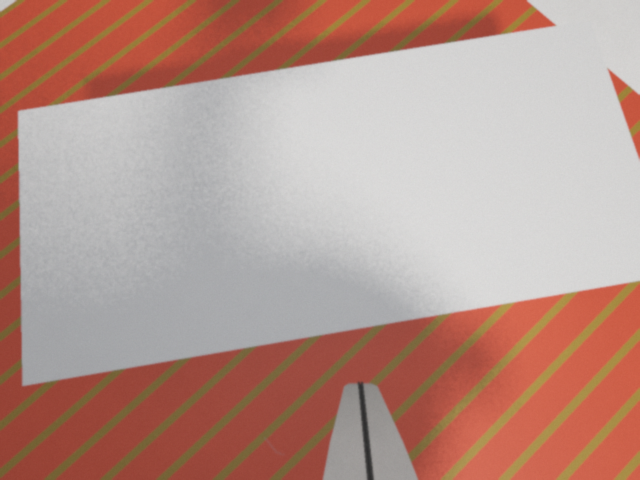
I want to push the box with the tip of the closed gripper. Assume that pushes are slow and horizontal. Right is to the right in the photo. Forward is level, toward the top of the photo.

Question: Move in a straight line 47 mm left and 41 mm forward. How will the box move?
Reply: It slides, and turns clockwise by about 25° (seen from above).
